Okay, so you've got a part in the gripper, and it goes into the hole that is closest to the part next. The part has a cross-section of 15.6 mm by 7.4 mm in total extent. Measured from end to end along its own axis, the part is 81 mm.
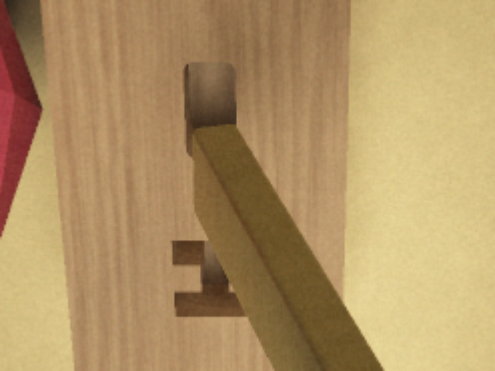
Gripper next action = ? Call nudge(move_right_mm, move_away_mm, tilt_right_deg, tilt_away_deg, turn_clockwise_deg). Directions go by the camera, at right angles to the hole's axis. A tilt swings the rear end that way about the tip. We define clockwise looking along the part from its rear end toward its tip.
nudge(-2.1, -2.8, -18, -6, 0)

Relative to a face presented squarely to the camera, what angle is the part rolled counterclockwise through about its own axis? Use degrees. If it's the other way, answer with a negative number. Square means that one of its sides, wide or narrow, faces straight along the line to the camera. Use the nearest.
-25
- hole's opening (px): (210, 111)
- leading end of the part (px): (215, 169)
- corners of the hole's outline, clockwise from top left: (182, 62), (235, 62), (237, 159), (186, 159)
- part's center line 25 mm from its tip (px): (259, 250)
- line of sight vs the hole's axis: 18°
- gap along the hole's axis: 20 mm
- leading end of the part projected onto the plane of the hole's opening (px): (220, 129)
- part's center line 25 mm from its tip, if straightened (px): (207, 231)
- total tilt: 19°
